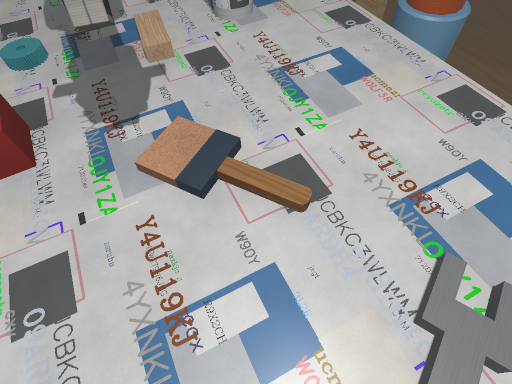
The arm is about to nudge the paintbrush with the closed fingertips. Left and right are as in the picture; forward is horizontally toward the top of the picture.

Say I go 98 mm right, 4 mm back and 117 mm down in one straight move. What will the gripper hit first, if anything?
The paintbrush
